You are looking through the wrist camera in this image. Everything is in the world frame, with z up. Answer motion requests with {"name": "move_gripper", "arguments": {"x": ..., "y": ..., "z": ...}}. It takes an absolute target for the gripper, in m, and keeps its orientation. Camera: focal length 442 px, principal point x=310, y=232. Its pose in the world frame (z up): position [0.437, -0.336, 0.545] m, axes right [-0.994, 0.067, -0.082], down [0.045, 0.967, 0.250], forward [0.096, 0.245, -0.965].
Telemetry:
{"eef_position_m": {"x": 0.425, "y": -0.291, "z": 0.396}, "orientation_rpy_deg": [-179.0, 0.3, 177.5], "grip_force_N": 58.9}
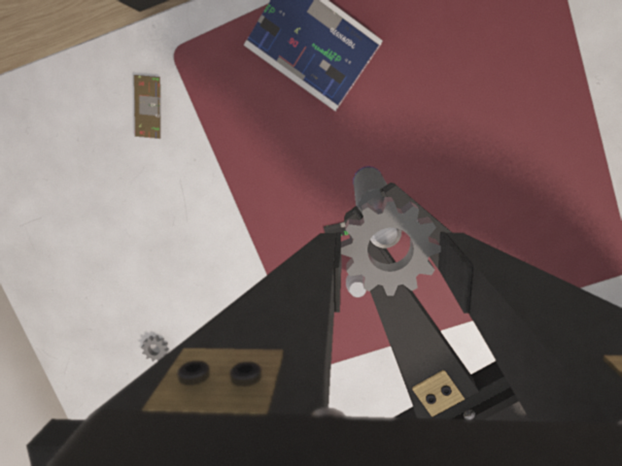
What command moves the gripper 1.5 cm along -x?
{"name": "move_gripper", "arguments": {"x": 0.410, "y": -0.291, "z": 0.396}}

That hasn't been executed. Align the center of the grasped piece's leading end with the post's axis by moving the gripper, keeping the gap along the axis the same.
{"name": "move_gripper", "arguments": {"x": 0.425, "y": -0.291, "z": 0.396}}
